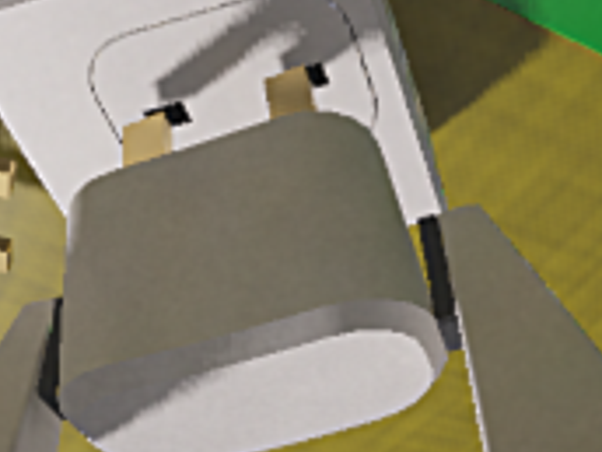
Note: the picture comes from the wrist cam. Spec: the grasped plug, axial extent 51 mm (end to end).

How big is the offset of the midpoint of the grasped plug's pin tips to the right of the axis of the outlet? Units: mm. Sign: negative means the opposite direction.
-2.7

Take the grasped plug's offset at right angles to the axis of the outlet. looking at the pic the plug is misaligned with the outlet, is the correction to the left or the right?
to the right

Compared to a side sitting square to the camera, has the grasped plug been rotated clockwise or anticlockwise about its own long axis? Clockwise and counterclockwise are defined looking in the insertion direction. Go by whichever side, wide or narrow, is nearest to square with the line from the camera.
anticlockwise

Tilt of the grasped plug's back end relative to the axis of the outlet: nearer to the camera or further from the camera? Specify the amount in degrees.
further, 2.6°

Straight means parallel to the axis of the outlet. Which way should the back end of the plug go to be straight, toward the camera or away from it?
Toward the camera, by 2.6°.
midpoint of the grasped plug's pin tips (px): (216, 103)
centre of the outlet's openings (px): (234, 98)
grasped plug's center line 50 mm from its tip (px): (255, 402)
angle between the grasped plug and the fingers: 7.7°
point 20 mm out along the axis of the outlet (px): (230, 190)
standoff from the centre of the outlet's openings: 2.5 mm
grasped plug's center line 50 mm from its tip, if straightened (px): (195, 391)
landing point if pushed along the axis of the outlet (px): (217, 93)
